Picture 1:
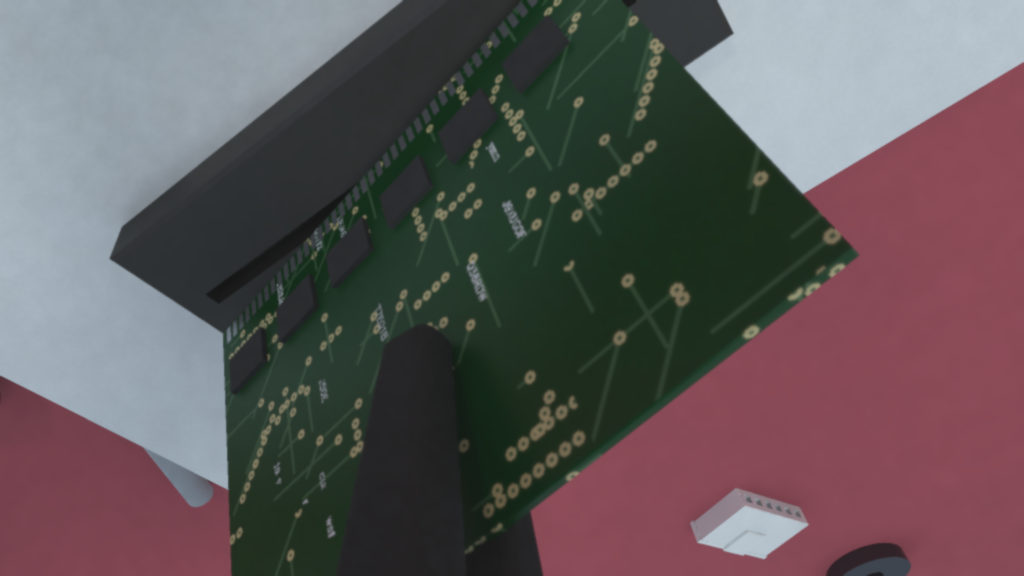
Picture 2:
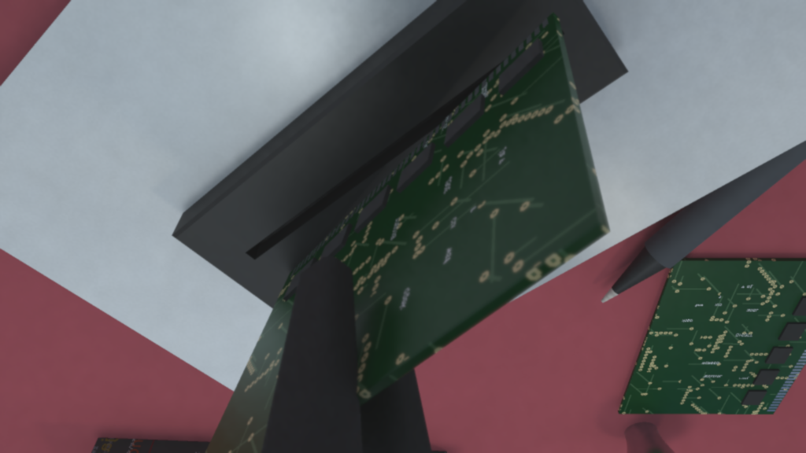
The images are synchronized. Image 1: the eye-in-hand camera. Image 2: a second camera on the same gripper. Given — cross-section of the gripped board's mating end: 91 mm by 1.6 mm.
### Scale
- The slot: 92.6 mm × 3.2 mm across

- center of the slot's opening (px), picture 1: (400, 161)
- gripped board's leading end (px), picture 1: (378, 165)
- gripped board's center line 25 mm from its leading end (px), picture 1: (407, 262)
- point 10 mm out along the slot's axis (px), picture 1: (403, 194)
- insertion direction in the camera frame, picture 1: [-0.16, -0.65, 0.74]
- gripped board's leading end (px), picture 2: (400, 167)
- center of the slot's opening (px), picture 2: (384, 157)
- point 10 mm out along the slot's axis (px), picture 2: (382, 181)
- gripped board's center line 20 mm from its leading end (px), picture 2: (386, 216)
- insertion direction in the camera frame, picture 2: [0.00, -0.61, 0.79]
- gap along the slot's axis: 2.7 mm
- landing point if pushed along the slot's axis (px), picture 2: (401, 160)
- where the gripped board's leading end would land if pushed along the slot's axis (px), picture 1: (378, 157)

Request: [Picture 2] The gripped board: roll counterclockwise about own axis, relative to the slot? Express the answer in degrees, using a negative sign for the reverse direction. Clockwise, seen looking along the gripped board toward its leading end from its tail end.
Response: 10

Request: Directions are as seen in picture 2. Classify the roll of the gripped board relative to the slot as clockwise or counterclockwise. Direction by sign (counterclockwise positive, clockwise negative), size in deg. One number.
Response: 10

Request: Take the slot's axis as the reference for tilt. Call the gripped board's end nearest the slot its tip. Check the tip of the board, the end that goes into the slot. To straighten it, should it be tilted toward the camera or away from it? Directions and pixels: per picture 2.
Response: Toward the camera

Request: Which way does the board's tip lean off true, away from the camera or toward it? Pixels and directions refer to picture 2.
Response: Away

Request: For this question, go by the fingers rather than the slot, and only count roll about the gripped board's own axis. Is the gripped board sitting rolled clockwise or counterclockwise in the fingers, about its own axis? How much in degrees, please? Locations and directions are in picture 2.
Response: 11° counterclockwise

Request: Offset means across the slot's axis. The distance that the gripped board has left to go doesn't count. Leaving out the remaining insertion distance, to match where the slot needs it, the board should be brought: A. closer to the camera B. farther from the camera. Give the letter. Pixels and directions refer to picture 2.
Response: A
